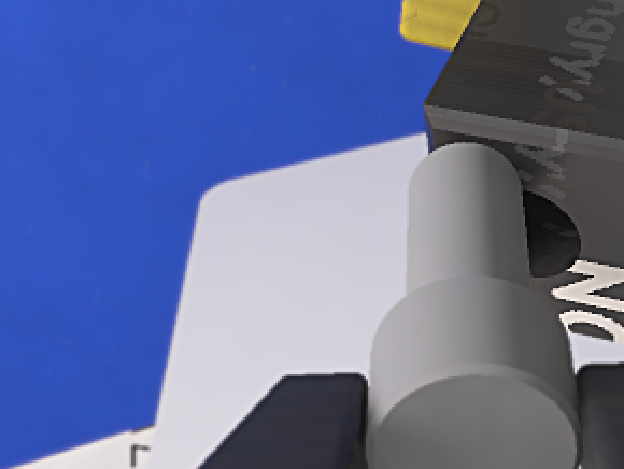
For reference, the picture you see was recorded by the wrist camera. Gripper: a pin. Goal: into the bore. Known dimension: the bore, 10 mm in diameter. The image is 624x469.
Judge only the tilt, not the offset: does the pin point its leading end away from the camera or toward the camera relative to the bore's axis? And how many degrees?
away, 19.6°
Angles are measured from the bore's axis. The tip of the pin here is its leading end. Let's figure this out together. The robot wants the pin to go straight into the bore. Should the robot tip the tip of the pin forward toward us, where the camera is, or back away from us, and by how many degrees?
Forward toward us, 19.6 degrees.
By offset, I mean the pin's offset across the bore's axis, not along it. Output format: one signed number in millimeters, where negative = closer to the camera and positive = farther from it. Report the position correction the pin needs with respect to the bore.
3.3
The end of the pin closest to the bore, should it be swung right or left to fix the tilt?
It should be swung right.
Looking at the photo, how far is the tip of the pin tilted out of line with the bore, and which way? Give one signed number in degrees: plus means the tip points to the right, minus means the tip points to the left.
-14.9°
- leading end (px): [465, 194]
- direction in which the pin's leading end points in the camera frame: [-0.02, -0.67, 0.74]
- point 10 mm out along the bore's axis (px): [486, 318]
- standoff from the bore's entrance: 2.1 mm
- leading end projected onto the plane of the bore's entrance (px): [473, 177]
